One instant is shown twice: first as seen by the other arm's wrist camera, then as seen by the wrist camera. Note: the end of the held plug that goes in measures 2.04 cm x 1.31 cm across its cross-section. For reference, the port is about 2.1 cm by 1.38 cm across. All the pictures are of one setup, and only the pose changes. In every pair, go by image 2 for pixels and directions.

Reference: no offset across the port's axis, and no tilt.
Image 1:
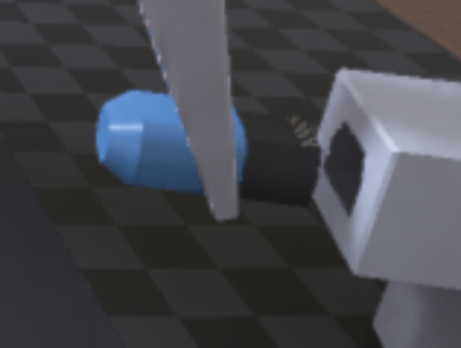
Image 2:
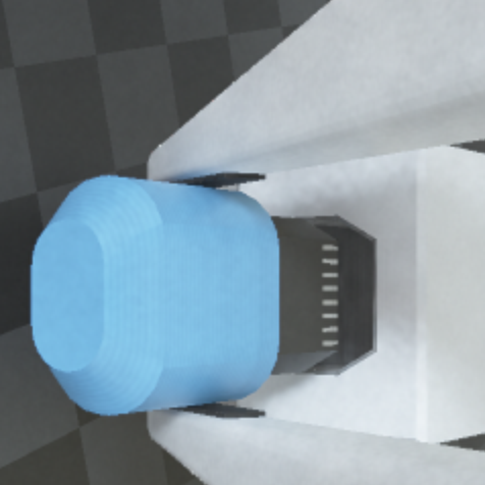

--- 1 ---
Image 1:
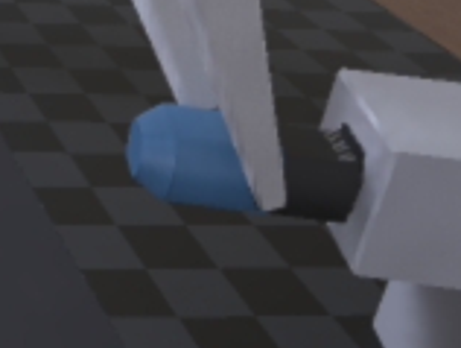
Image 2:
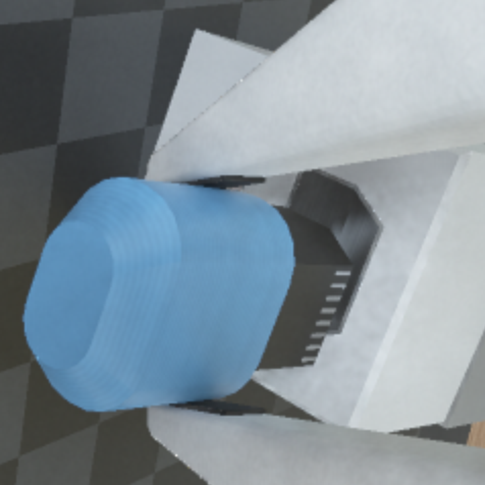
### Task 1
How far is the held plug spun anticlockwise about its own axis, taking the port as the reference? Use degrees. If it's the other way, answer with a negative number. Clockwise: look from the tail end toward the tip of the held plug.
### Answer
0
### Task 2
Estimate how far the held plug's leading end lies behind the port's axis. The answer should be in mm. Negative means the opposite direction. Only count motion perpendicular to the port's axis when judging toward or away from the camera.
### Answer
2
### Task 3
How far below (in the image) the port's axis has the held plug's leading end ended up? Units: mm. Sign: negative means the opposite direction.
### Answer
5
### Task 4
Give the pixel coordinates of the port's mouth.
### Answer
[316, 258]
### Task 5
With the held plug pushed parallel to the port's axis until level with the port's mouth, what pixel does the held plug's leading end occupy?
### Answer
[304, 295]
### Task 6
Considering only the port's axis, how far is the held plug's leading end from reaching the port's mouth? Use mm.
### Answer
2 mm

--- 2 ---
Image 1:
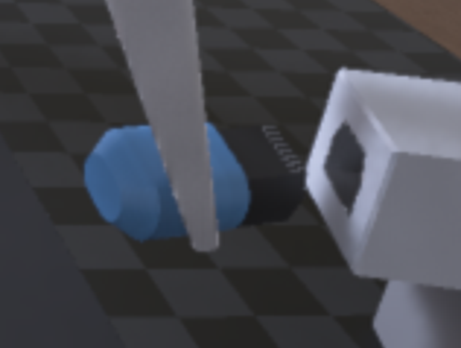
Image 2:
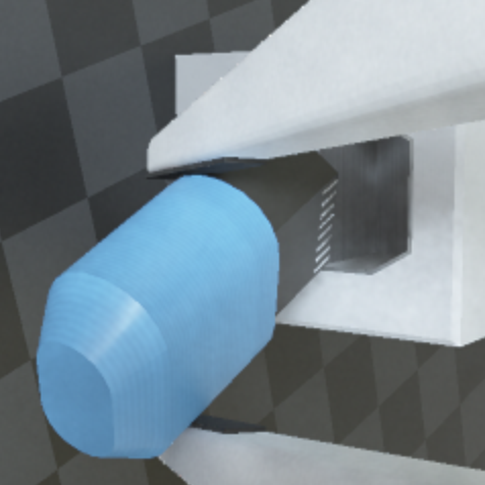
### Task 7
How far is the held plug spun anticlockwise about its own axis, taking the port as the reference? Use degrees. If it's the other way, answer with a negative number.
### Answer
-19
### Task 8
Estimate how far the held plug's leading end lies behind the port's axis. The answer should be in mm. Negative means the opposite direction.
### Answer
3
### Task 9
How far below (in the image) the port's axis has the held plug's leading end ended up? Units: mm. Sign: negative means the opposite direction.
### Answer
-1
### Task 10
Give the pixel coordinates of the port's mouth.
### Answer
[363, 194]
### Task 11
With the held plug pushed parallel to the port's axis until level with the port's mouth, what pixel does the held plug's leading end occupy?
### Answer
[344, 191]
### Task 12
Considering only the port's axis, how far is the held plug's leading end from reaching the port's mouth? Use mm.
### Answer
14 mm
